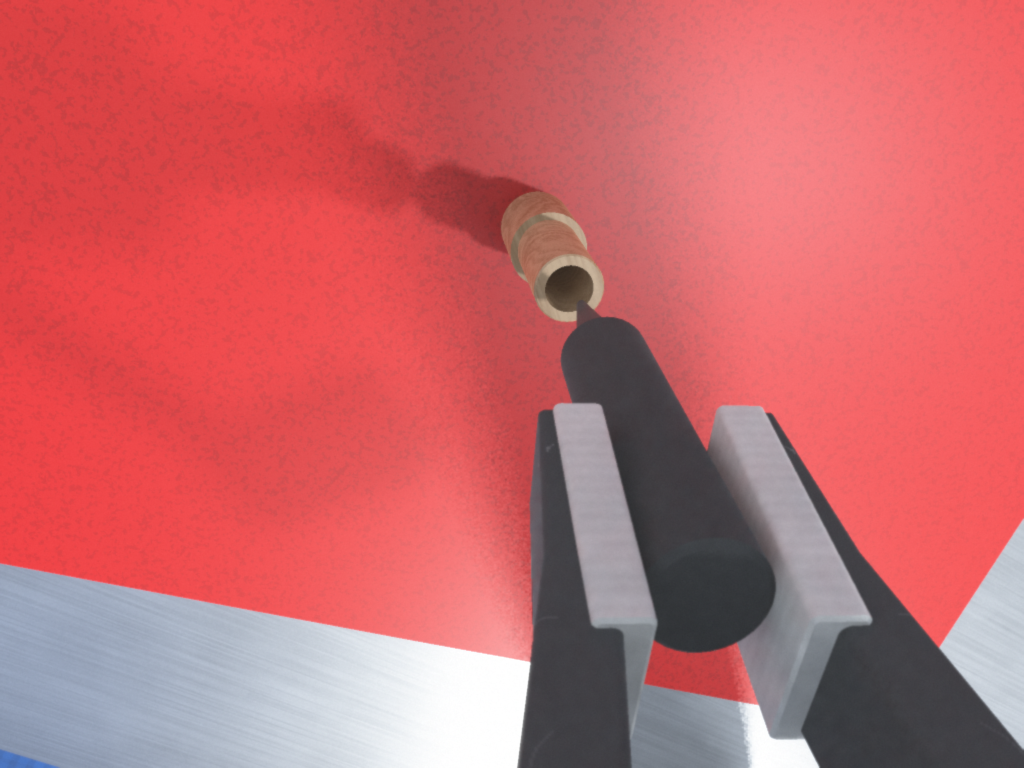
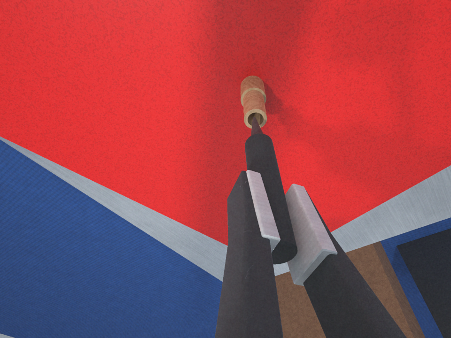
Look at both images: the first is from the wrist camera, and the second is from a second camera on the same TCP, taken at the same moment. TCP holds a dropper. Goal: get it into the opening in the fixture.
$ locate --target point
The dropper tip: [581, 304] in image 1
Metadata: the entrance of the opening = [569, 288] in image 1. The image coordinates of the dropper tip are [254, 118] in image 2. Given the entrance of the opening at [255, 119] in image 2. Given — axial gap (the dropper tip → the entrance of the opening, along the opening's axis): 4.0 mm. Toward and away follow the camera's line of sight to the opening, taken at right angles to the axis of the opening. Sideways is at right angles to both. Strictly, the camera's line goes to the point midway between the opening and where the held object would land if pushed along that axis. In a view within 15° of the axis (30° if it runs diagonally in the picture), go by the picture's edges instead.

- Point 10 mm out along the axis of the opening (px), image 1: [576, 303]
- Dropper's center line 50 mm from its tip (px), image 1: [619, 394]
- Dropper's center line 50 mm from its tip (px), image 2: [261, 162]
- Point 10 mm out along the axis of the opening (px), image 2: [256, 126]
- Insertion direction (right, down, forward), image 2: [0.03, -0.66, 0.75]
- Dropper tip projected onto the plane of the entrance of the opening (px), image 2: [254, 115]
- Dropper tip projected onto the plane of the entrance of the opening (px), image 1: [578, 298]

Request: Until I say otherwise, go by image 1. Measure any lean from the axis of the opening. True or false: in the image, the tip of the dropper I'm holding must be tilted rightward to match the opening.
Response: False

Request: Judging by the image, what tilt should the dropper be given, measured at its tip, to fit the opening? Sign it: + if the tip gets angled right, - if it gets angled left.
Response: -2°

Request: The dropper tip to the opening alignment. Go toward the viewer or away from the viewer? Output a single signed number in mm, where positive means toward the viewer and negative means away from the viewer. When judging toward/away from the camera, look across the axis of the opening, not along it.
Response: 3.4

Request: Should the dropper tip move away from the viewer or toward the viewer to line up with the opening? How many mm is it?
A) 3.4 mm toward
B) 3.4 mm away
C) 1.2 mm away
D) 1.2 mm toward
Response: A

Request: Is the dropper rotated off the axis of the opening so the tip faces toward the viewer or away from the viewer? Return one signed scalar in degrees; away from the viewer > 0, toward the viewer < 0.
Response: 1
